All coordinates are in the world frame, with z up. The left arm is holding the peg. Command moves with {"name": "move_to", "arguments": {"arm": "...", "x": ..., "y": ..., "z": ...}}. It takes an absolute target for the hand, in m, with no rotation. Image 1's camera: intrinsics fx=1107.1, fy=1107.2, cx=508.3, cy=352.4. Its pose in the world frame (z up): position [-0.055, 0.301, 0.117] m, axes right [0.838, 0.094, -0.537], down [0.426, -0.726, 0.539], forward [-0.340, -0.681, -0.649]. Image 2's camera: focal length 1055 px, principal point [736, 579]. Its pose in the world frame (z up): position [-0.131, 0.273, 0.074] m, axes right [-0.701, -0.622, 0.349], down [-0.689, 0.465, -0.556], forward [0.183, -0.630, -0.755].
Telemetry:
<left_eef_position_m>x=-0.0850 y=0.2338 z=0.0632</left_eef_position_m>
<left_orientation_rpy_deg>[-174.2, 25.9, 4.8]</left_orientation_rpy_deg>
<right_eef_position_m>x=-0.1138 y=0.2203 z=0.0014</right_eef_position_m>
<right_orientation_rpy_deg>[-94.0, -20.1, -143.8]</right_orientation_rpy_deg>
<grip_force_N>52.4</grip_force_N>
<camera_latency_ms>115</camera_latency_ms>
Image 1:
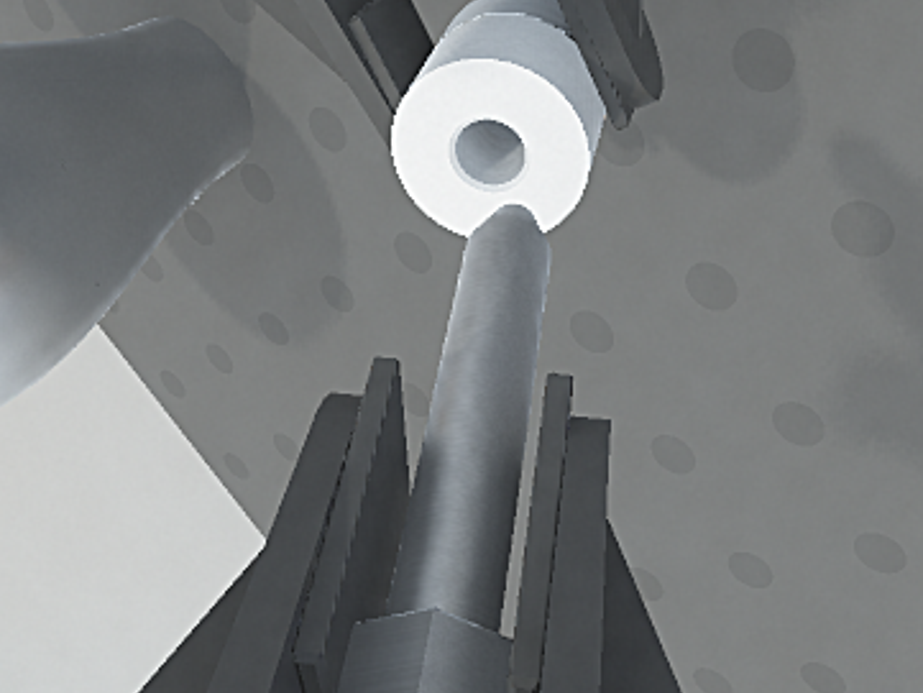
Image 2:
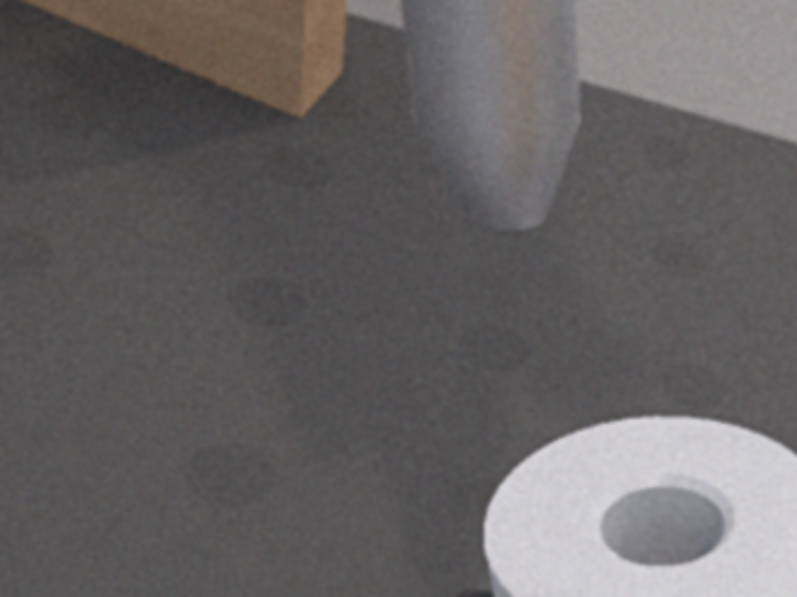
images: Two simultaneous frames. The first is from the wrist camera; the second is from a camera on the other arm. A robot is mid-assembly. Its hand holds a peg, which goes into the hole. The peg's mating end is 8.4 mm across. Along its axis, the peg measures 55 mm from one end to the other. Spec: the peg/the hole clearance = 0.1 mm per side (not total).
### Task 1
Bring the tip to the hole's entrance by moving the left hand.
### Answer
{"name": "move_to", "arguments": {"arm": "left", "x": -0.0984, "y": 0.2274, "z": 0.0465}}
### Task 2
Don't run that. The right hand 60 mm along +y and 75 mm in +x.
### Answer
{"name": "move_to", "arguments": {"arm": "right", "x": -0.0388, "y": 0.2803, "z": 0.0014}}
